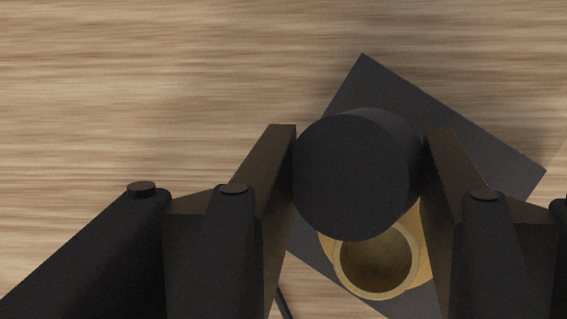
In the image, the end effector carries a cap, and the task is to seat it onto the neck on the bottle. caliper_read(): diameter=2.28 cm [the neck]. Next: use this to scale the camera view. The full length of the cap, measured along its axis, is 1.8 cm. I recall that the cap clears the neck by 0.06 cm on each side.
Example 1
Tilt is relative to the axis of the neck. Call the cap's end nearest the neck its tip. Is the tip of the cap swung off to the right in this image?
Yes.
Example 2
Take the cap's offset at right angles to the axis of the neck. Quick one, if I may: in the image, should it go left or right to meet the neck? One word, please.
right
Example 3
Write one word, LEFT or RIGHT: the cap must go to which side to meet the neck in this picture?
RIGHT
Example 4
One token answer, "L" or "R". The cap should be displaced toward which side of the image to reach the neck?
R
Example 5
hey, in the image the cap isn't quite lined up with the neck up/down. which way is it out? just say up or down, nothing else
up
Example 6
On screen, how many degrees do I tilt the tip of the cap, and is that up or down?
1.9°, down
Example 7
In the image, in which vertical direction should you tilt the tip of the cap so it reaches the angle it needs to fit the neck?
Down
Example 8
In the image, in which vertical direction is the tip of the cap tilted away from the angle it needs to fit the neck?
Up
